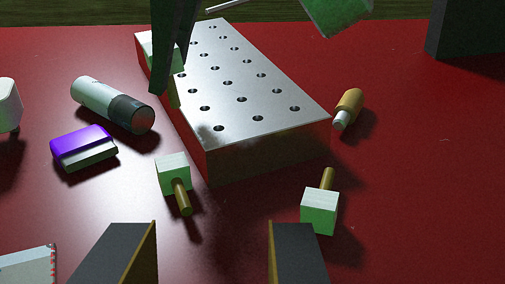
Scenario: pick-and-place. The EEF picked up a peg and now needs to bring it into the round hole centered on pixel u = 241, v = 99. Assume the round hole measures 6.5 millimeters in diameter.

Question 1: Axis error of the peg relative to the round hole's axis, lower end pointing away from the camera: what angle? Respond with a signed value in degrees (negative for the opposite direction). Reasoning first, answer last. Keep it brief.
If it were straight, the peg would be seen about 60° from end-on
It's seen about 56° from end-on
Its rear end leans 60 - 56 = 4° toward the camera, so its lower end points away from the camera
Answer: 4
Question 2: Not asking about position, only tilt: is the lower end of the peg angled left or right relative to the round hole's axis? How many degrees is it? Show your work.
Lower end at [175, 105]
10 mm back along its center line: [172, 92]
If it were straight, that would be at [173, 91]
The difference has a component of 1.6 px left
At about 1.72 px/mm, that's 1.6 / 1.72 = 0.9 mm
Its rear end leans asin(0.9 / 10) = 5° that way, so its lower end points right
Answer: 5° right
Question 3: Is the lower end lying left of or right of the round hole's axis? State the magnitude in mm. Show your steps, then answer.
Lower end at [175, 105], round hole at [241, 99]
Gap along the axis ≈ 4.5 mm
Pushed straight in, it lands at [176, 112]
Its miss has a component of 66.0 px left
Scale that way ≈ 1.63 px/mm
Offset = 66.0 / 1.63 = 40.5 mm
Answer: 40.5 mm left
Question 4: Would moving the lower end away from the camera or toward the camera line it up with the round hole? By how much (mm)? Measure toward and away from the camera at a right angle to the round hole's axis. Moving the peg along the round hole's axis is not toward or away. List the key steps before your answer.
Lower end at [175, 105], round hole at [241, 99]
Gap along the axis ≈ 4.5 mm
Pushed straight in, it lands at [176, 112]
Its miss has a component of 7.3 px toward the camera
Scale that way ≈ 0.82 px/mm
Offset = 7.3 / 0.82 = 8.9 mm
Answer: 8.9 mm away
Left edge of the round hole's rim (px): [236, 99]
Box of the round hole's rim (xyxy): [236, 96, 247, 102]
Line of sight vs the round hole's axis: 60°
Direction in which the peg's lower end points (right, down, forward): [0.11, 0.76, 0.64]
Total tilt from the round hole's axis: 7°
